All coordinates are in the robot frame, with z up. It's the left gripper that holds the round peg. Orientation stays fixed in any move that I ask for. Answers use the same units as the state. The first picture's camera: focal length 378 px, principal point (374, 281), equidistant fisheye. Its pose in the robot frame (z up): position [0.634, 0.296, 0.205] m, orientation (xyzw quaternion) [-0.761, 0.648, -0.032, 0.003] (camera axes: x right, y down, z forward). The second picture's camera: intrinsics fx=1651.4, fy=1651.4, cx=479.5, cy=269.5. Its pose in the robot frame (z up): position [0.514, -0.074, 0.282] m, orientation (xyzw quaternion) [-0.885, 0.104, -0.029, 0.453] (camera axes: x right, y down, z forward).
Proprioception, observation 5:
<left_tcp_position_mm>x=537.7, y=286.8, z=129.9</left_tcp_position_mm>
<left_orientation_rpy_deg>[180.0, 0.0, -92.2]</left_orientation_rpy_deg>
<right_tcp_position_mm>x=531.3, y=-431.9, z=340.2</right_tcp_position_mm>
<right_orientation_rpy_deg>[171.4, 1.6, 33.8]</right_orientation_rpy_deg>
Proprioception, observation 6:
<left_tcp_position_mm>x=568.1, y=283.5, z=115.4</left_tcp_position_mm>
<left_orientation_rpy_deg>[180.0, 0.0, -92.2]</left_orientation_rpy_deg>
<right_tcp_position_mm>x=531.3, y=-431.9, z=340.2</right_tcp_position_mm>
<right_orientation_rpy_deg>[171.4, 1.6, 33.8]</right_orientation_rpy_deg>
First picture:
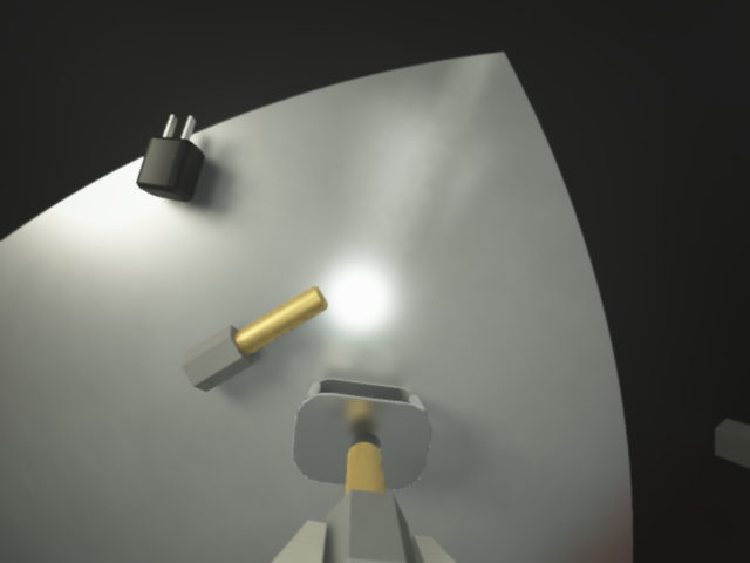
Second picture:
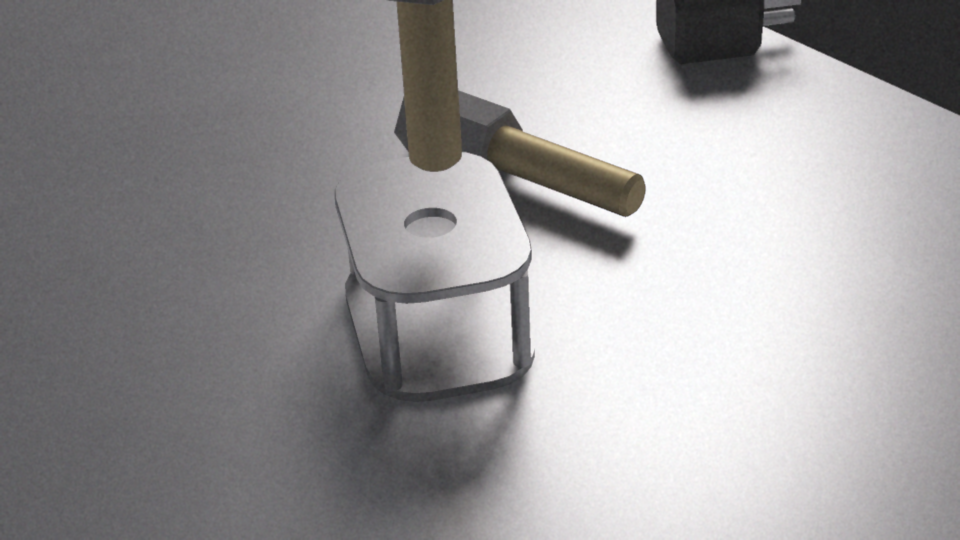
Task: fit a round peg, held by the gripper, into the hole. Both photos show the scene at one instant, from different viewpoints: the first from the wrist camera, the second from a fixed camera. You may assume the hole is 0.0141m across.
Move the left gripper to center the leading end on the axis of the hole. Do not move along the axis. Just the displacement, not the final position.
x=-2.8, y=-1.6, z=0.0
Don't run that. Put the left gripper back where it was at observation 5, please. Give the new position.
x=537.7, y=286.8, z=129.9
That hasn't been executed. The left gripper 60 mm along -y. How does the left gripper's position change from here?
x=0.0, y=-60.0, z=0.0
